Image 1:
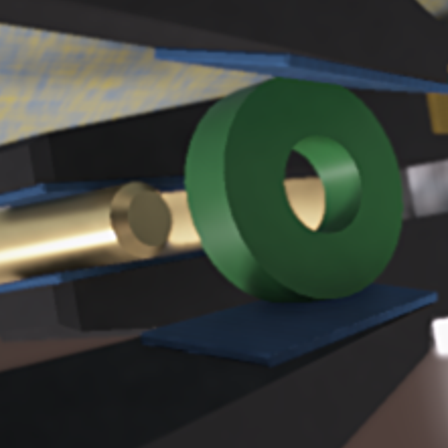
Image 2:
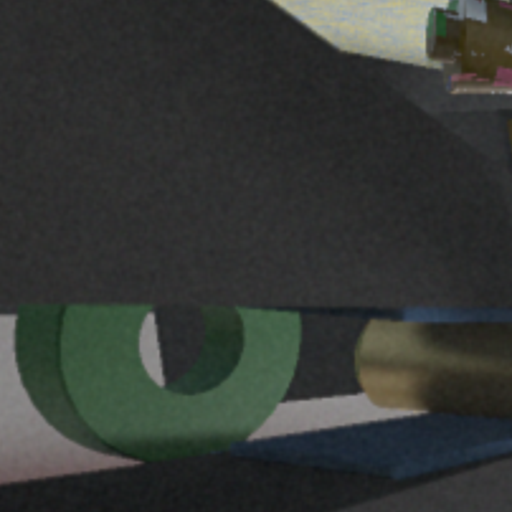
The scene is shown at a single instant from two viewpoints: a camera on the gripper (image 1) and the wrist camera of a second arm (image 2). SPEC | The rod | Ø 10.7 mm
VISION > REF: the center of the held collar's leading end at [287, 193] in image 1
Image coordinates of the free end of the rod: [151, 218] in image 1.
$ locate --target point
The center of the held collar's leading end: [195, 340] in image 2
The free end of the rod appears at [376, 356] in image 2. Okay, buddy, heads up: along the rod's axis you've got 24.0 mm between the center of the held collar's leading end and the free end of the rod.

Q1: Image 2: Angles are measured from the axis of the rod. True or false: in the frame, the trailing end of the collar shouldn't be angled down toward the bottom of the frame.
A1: False
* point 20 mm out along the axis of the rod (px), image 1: [278, 194]

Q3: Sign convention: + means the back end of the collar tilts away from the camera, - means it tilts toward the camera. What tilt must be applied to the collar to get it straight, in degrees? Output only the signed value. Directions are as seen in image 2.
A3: -13

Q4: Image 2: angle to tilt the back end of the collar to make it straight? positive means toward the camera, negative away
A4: +13°
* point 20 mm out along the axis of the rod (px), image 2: [200, 341]

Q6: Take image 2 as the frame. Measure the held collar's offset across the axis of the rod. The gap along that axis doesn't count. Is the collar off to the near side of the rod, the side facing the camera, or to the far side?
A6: far
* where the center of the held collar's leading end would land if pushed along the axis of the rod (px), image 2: [398, 357]
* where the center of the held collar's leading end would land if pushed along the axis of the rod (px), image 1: [127, 223]
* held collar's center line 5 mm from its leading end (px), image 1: [316, 186]

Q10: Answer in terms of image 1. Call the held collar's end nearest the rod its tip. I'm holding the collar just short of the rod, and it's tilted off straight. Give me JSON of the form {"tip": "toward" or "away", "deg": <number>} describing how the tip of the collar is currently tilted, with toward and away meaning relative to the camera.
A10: {"tip": "away", "deg": 14}
